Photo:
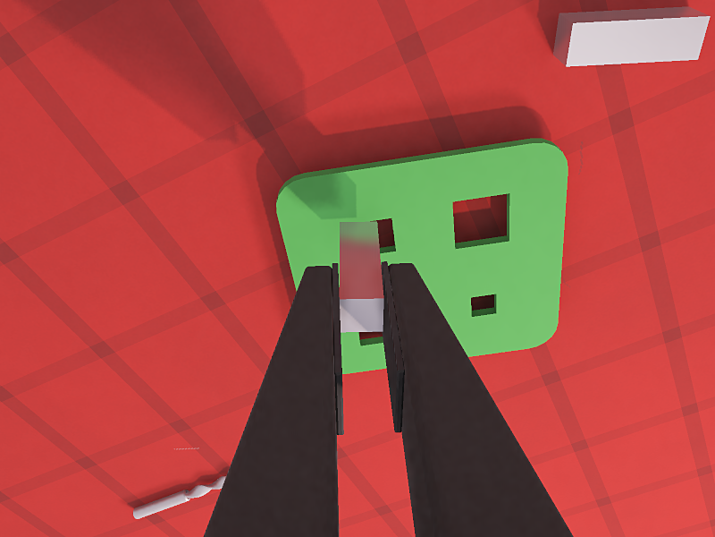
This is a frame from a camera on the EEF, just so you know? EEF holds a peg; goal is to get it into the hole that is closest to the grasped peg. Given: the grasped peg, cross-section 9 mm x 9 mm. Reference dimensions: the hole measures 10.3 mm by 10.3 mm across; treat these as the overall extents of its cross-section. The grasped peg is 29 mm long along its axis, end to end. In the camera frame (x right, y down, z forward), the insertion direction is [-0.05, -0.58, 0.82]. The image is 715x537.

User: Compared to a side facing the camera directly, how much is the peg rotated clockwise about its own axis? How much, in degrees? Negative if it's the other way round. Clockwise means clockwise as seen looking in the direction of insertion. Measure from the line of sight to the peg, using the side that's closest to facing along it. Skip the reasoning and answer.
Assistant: 2
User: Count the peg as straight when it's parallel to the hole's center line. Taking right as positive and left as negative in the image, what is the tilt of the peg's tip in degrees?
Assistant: 2°
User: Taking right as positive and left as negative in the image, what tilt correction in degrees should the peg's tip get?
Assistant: -2°
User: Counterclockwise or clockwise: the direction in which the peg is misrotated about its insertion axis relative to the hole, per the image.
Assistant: clockwise
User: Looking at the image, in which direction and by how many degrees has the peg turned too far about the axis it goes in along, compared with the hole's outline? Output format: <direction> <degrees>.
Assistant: clockwise 8
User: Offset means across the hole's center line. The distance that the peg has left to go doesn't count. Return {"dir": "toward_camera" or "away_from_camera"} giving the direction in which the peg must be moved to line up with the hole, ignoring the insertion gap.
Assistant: {"dir": "away_from_camera"}
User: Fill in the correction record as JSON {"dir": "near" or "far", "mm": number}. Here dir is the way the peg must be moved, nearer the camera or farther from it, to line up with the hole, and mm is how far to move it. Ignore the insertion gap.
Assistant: {"dir": "far", "mm": 5.2}
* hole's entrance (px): (374, 237)
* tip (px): (358, 237)
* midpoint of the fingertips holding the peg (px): (359, 290)
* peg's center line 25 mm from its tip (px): (361, 303)
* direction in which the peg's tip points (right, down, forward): [-0.02, -0.60, 0.80]
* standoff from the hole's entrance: 7.0 mm
